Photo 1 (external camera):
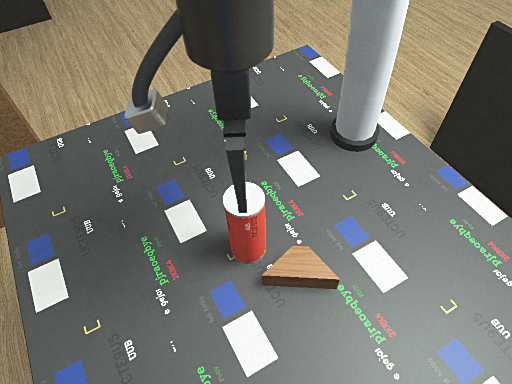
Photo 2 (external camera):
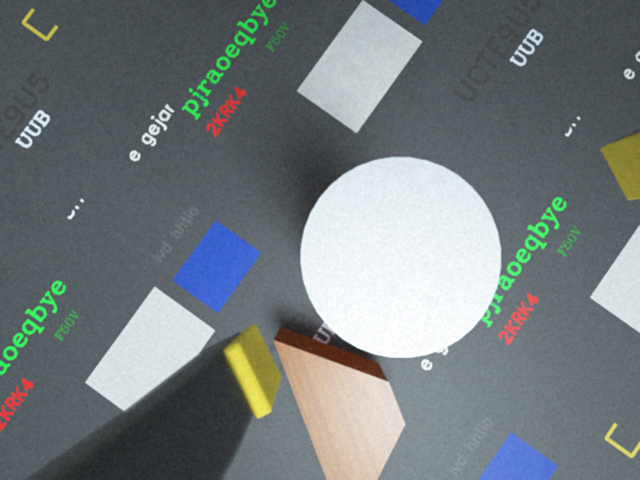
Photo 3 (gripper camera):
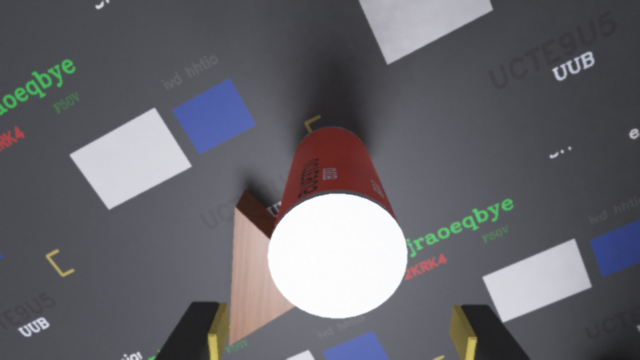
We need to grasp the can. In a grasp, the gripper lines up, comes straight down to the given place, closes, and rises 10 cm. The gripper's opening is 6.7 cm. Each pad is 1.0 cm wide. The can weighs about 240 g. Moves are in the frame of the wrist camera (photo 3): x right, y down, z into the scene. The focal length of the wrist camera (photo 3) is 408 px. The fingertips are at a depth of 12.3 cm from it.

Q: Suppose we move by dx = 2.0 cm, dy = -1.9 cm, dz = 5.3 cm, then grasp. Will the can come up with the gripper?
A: No
